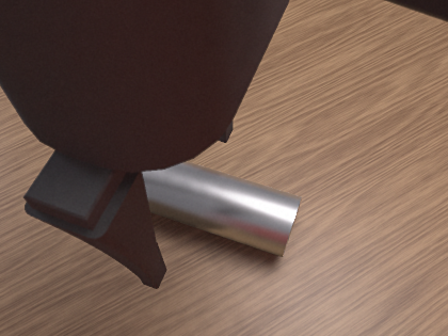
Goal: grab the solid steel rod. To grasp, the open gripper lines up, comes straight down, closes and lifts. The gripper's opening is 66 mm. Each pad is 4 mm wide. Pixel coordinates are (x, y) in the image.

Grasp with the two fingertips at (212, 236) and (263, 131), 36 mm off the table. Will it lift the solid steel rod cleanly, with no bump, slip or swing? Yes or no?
No
